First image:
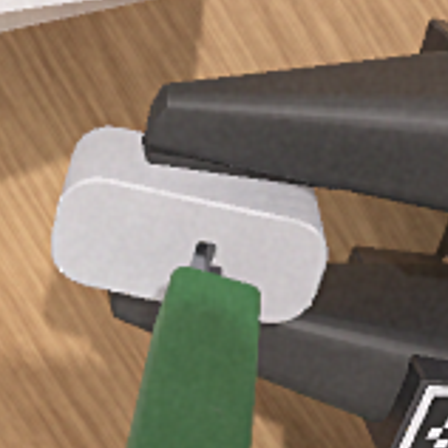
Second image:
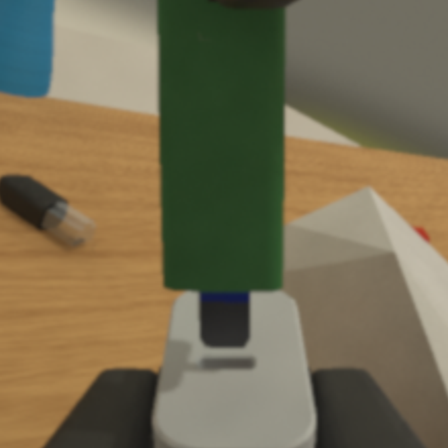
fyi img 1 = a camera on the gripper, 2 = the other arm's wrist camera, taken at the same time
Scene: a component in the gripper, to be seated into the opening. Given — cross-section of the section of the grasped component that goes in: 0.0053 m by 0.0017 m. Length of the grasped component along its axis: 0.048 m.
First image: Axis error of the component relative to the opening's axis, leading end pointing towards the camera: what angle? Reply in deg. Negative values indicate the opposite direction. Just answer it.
-1
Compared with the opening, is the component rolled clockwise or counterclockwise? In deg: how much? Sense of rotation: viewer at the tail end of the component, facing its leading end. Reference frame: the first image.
2° clockwise
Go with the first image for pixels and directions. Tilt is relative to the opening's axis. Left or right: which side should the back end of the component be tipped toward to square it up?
Right
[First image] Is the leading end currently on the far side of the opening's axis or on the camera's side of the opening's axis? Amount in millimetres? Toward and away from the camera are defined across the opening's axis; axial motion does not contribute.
0 mm
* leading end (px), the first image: [211, 279]
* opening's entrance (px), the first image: [201, 264]
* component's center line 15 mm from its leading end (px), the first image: [200, 349]
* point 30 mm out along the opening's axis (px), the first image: [200, 419]
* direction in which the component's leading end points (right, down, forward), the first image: [0.11, -0.34, 0.93]
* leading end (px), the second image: [225, 345]
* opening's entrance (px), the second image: [226, 362]
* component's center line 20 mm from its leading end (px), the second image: [223, 159]
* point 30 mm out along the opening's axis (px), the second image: [224, 89]
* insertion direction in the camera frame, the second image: [0.00, 0.98, 0.18]
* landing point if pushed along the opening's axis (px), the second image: [225, 368]
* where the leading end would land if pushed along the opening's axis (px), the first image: [211, 266]
